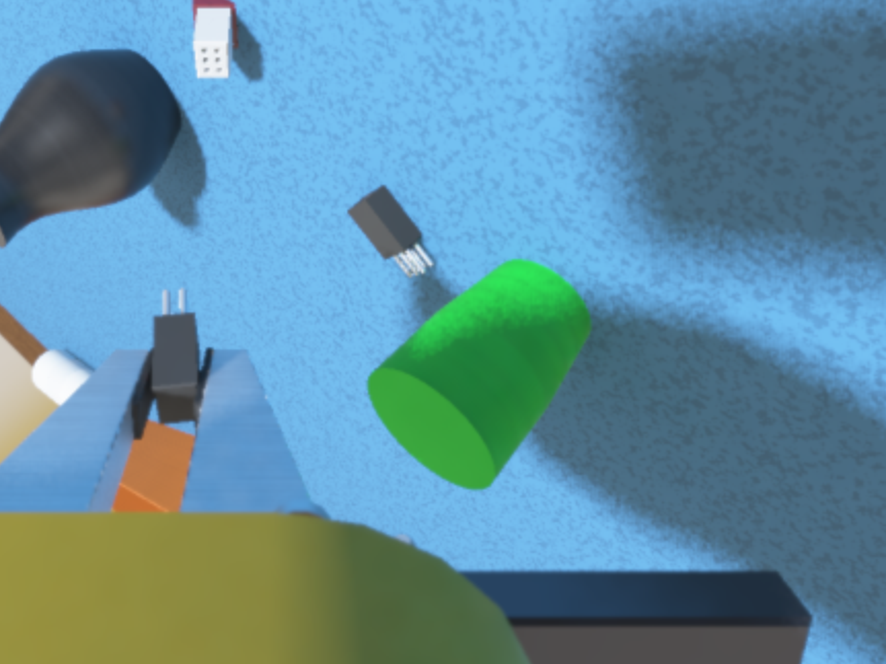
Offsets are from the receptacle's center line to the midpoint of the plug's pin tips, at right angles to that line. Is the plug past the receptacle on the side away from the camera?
No
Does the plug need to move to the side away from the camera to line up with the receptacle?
Yes
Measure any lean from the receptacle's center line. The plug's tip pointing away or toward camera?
away
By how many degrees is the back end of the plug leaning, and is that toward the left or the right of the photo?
5°, toward the right.
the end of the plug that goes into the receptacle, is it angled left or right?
left
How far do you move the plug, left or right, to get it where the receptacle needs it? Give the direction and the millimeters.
1.9 mm right
